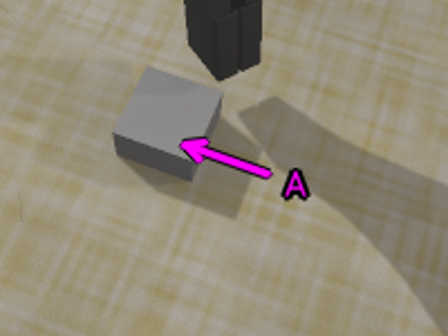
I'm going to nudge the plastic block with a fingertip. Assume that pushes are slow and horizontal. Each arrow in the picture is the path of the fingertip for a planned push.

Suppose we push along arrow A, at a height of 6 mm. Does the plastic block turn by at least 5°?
Yes.
